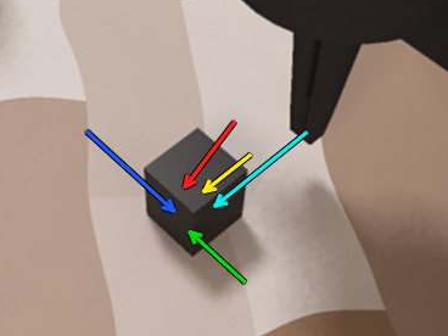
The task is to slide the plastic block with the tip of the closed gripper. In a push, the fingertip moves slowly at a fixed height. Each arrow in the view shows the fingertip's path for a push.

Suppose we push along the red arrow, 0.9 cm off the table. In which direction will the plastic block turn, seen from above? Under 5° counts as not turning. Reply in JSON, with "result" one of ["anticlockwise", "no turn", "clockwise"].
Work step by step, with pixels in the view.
The push goes from [233, 122] to [185, 186].
In the view, it goes mostly down.
The center of mass is at [195, 193]. Projected to the push's height, it's at [194, 204].
The push's line passes left of the center of mass.
Pushing down, left of the center of mass, turns it counterclockwise.
Answer: {"result": "anticlockwise"}
